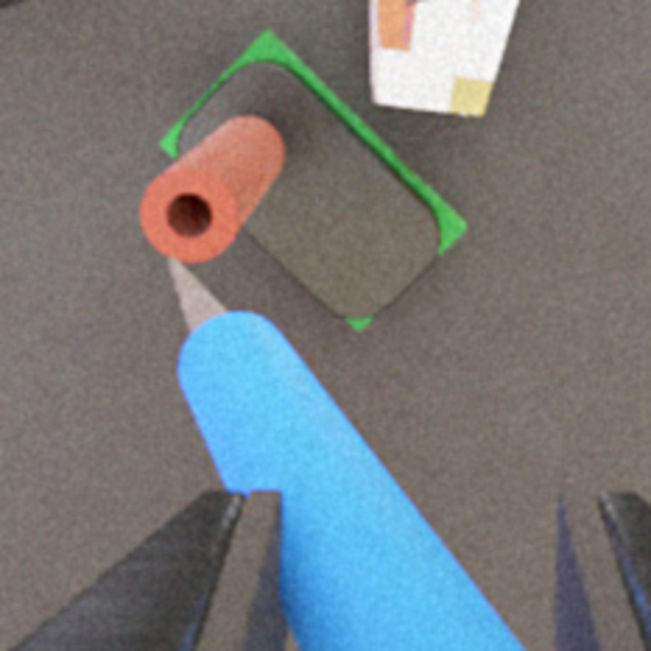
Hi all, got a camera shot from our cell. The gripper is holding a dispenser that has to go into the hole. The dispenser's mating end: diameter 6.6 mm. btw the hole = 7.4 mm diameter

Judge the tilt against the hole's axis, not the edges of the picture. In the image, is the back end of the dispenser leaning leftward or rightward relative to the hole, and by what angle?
Rightward, 21°
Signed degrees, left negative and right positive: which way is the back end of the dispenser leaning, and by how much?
+21°
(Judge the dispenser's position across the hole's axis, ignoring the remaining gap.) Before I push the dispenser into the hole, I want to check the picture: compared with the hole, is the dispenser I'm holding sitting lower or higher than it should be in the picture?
lower
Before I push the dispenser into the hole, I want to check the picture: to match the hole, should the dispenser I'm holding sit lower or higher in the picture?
higher
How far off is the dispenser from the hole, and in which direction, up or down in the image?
4.4 mm down
